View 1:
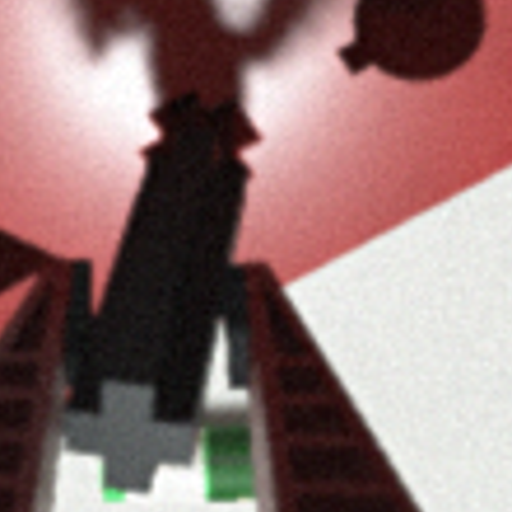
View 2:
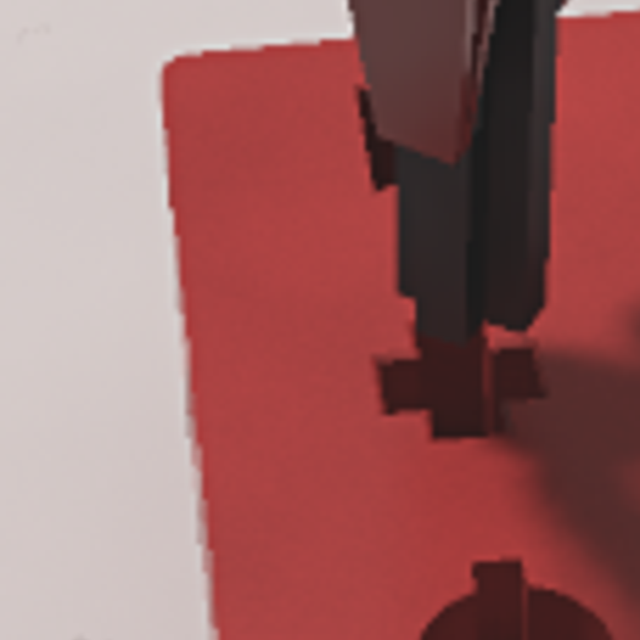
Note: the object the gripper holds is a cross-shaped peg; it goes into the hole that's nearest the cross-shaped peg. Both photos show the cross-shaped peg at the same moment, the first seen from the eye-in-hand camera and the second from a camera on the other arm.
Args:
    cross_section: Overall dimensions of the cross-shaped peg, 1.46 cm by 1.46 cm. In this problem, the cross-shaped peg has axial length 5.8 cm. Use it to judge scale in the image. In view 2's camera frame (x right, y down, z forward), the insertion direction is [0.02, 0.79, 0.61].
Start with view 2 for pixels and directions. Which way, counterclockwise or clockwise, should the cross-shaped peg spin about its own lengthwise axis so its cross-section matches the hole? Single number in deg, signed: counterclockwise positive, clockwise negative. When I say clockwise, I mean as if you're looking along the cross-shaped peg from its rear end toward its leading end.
34

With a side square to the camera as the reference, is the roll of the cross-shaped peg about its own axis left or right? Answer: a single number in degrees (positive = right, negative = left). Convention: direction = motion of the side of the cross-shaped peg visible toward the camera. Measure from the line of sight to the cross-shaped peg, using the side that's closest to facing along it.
-25

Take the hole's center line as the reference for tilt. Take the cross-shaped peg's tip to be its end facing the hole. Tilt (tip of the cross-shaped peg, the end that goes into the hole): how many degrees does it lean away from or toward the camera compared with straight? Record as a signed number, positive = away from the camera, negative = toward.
-6°

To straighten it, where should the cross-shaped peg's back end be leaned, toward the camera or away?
It should be leaned toward the camera.
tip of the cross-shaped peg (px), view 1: [198, 174]
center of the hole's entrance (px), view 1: [200, 145]
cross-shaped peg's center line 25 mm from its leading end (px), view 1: [172, 271]
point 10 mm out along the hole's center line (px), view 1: [198, 177]
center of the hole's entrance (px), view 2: [459, 375]
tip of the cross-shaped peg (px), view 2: [470, 299]
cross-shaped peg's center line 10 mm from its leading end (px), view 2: [473, 221]
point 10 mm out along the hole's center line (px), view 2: [458, 307]
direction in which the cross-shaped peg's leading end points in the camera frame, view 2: [-0.01, 0.86, 0.51]
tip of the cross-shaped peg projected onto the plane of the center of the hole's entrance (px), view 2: [471, 379]
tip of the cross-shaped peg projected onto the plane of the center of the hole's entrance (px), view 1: [200, 136]
